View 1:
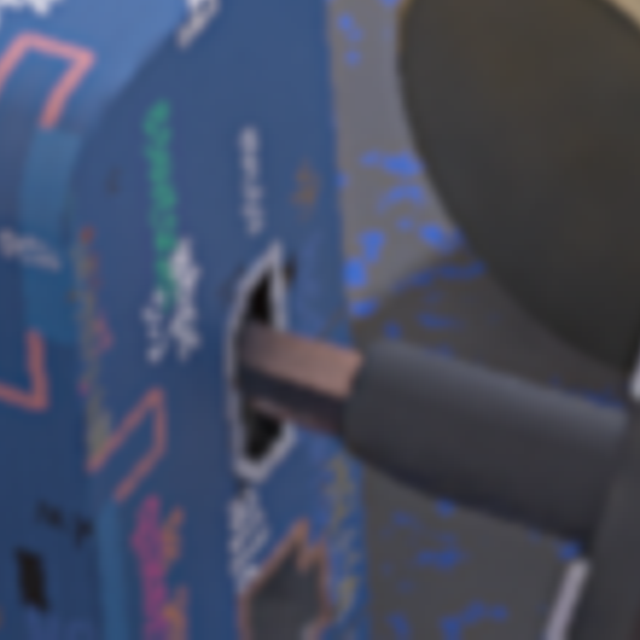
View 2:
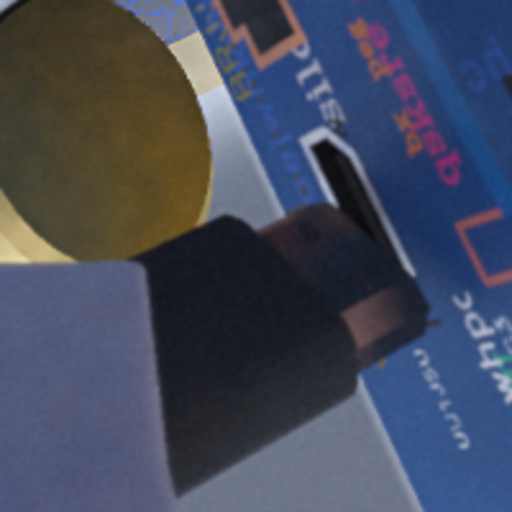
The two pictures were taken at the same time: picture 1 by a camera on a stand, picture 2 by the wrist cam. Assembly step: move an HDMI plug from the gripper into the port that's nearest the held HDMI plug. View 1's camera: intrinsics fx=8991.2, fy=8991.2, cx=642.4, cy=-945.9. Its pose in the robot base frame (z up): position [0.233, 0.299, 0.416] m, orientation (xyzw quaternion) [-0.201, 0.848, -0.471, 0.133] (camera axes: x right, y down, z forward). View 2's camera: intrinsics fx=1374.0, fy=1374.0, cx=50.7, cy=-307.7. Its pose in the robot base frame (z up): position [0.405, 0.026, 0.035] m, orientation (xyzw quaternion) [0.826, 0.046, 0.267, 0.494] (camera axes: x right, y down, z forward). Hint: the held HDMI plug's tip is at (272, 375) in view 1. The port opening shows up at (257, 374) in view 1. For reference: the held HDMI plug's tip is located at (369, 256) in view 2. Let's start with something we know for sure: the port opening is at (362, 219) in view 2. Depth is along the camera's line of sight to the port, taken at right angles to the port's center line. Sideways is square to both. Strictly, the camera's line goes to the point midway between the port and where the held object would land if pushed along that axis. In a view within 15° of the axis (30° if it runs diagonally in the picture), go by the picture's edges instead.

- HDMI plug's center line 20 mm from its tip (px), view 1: (545, 462)
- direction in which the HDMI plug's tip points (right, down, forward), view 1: [-0.88, -0.22, 0.42]
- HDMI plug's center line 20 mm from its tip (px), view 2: (178, 356)
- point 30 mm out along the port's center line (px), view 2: (73, 364)
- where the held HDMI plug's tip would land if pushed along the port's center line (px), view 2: (392, 244)
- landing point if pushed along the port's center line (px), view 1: (236, 363)
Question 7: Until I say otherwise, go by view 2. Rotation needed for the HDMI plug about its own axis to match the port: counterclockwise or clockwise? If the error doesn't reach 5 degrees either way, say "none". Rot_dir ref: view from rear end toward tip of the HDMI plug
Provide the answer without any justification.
clockwise
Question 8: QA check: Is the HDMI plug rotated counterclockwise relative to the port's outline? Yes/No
Yes
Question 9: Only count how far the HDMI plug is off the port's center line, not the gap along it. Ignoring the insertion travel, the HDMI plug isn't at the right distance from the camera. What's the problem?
It's too close to the camera.
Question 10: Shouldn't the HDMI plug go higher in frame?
Yes
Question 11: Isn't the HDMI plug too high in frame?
No
